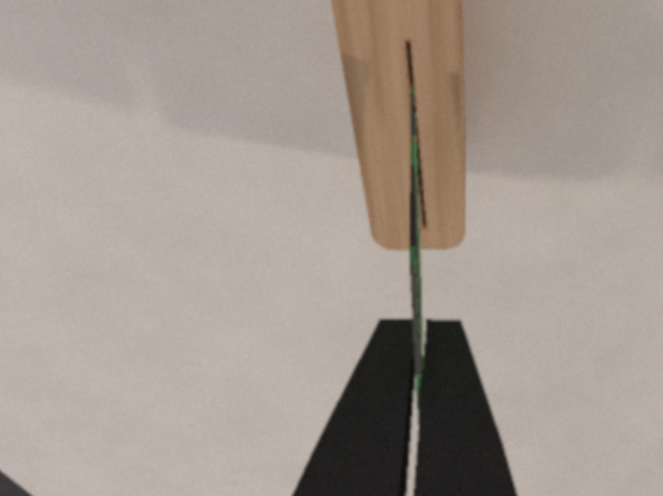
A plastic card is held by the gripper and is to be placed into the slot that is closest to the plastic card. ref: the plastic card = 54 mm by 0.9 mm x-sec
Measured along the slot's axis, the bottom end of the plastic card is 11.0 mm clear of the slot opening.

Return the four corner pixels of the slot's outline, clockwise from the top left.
(405, 46), (410, 46), (426, 225), (422, 225)

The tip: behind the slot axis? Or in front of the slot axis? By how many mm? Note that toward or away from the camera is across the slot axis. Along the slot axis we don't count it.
Behind, 6.6 mm

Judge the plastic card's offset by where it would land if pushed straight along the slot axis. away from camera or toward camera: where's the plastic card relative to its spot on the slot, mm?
away from camera, 6.6 mm

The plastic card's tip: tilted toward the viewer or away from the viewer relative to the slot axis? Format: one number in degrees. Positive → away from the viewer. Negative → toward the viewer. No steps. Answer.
8

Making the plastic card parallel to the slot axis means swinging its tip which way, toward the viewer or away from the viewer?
Toward

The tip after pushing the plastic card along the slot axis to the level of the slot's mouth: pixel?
(418, 168)

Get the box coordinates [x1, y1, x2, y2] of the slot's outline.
[405, 46, 426, 225]

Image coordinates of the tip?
(416, 188)

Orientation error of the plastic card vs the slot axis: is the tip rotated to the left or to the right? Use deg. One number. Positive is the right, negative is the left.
-3

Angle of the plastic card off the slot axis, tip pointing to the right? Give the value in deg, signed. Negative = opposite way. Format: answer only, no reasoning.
-3

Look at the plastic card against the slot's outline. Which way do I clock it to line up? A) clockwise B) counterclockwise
B

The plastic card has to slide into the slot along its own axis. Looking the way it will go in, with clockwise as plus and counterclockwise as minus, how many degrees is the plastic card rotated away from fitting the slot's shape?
+3°

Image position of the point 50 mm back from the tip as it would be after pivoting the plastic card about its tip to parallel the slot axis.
(403, 311)

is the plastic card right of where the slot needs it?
yes

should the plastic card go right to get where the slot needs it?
no
